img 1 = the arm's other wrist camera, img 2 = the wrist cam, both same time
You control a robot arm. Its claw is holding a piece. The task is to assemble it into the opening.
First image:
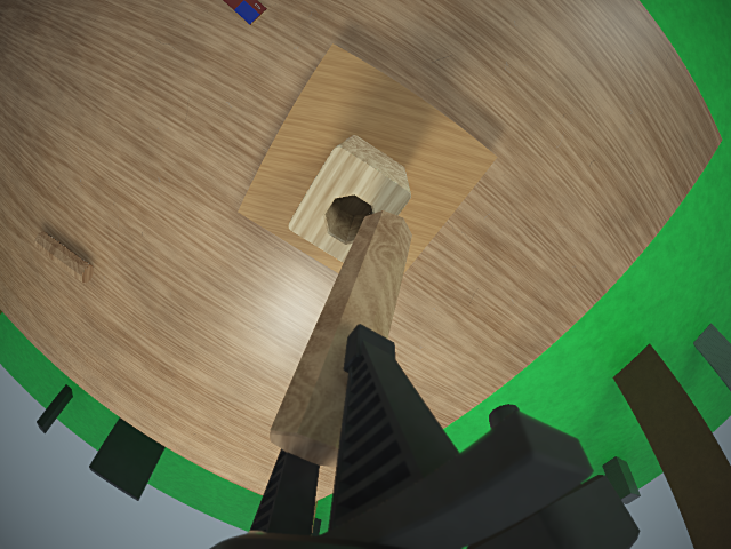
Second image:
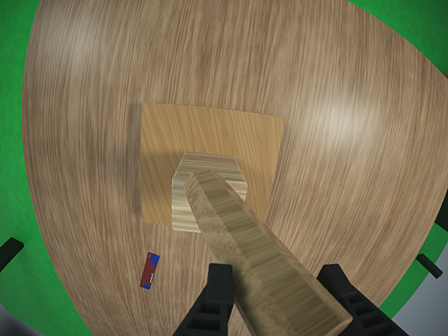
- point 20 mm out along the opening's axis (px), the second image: (213, 219)
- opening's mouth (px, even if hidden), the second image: (212, 204)
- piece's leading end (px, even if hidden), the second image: (203, 186)
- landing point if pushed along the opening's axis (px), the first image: (386, 226)

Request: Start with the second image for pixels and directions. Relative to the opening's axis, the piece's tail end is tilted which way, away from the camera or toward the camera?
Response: away

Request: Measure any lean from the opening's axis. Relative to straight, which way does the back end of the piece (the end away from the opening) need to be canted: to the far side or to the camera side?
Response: Camera side
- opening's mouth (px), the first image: (349, 219)
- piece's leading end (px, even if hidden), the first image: (385, 232)
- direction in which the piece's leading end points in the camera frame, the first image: [0.24, -0.65, 0.72]
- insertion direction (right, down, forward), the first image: [0.07, -0.47, 0.88]

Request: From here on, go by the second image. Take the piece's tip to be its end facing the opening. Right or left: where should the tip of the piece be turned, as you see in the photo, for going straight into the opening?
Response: right
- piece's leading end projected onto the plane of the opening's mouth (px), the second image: (203, 181)
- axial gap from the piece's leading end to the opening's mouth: 9.3 mm
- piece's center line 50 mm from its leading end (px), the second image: (235, 236)
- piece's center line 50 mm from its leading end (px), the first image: (359, 310)

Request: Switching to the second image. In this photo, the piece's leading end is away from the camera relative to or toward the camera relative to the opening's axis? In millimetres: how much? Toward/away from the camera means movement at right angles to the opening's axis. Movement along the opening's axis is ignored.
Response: toward, 17.4 mm
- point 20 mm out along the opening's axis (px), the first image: (344, 234)

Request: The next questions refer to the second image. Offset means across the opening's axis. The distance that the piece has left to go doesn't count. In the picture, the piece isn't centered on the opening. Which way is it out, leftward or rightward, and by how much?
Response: Leftward, 5.8 mm

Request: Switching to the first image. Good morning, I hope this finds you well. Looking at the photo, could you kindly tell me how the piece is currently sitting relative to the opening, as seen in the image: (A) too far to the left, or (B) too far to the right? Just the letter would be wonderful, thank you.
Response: B

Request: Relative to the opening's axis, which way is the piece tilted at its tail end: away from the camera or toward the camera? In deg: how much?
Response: away, 15 degrees
